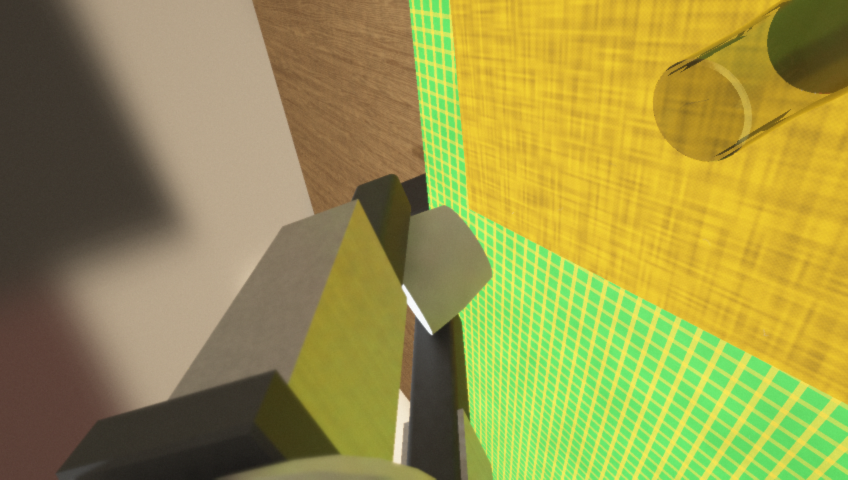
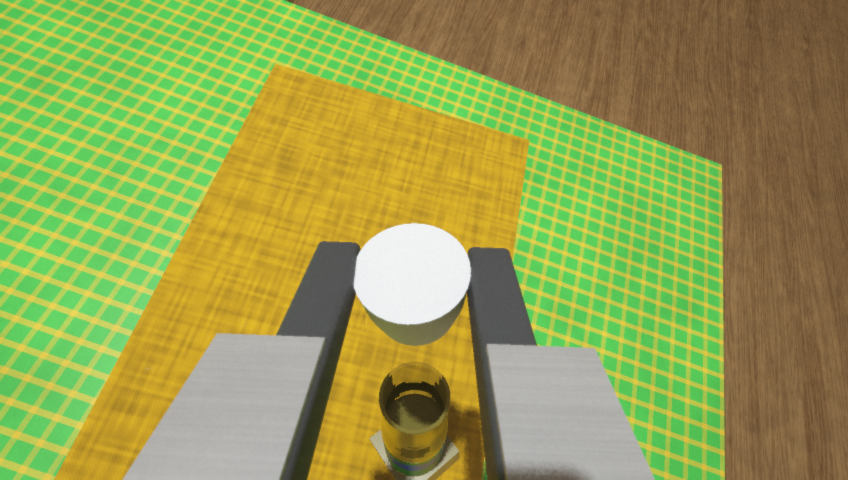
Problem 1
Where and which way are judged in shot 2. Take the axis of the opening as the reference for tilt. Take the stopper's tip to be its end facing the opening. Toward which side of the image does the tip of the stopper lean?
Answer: Right

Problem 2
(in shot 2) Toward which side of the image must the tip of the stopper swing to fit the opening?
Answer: Left

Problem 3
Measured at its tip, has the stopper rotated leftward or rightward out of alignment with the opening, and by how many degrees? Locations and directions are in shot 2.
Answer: Rightward, 4°

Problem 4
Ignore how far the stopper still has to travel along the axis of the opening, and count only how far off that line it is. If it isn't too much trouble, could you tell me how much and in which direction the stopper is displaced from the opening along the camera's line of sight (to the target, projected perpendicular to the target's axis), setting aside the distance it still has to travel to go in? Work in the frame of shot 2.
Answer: 1.0 mm away from the camera

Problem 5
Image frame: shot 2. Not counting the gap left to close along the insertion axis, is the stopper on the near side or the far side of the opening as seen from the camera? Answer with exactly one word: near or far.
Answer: far
